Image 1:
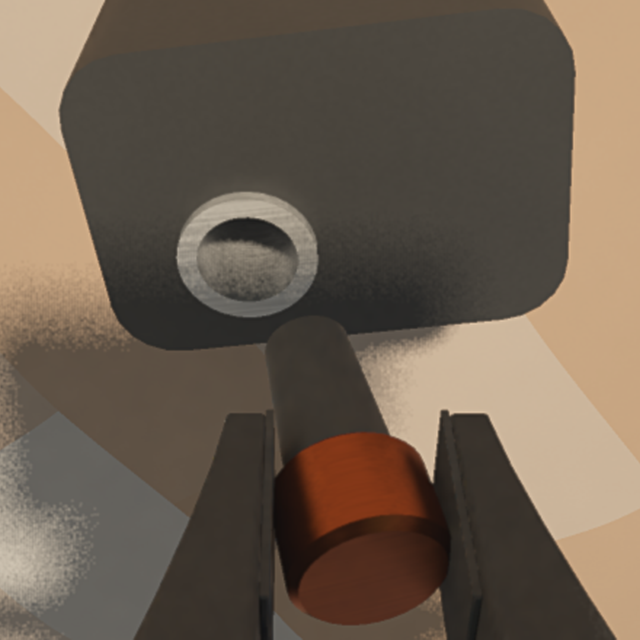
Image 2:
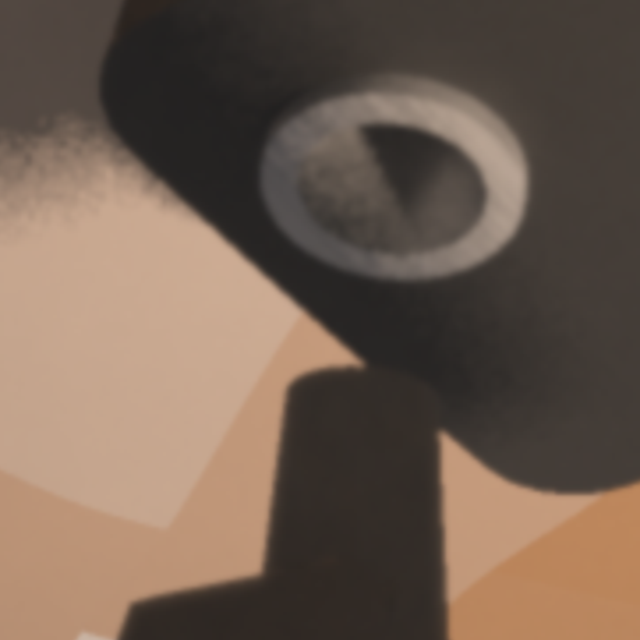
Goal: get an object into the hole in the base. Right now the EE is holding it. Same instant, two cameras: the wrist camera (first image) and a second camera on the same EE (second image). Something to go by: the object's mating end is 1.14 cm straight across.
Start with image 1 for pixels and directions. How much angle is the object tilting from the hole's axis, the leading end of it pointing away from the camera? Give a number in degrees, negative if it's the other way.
-4
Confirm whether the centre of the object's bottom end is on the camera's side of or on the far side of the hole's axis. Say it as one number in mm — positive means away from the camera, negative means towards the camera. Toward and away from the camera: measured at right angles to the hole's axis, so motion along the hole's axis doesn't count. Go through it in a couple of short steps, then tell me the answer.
Image 1: leading end at (306, 348), hole at (247, 260)
Image 2: leading end at (362, 399), hole at (392, 191)
Let g be the gap along the axis, d the offset away from image 1's camera, and s the offset to the right in image 1
s ≈ 7.2 mm
In image 1 it looks 9.5 mm out along the axis: 0.55 g + 0.83 d - 0.05 s = 9.5
In image 2 it looks -0.4 mm across the axis (right is positive): -0.84 d + 0.54 s = -0.4
Solving: g = 10.2 mm, d = 5.1 mm
Answer: 5.1
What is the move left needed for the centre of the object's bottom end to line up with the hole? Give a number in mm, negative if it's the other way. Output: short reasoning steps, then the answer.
Leading end at (306, 348), hole at (247, 260)
Gap along the axis ≈ 10.0 mm
Pushed straight in, it lands at (306, 297)
Its miss has a component of 59.6 px right
Scale that way ≈ 8.29 px/mm
Offset = 59.6 / 8.29 = 7.2 mm
Answer: 7.2
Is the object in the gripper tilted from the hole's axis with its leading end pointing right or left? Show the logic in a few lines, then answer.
Leading end at (306, 348)
30 mm back along its center line: (370, 567)
If it were straight, that would be at (309, 557)
The difference has a component of 62.5 px right
At about 11.06 px/mm, that's 62.5 / 11.06 = 5.7 mm
Its tail end leans asin(5.7 / 30) = 11° that way, so its leading end points left
Answer: Left
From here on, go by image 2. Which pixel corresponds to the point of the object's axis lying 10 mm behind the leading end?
(355, 547)
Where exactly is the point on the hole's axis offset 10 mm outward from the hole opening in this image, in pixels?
(378, 312)
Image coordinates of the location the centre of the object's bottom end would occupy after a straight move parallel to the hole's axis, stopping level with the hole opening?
(375, 280)
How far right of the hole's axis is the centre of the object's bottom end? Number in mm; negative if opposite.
-0.4
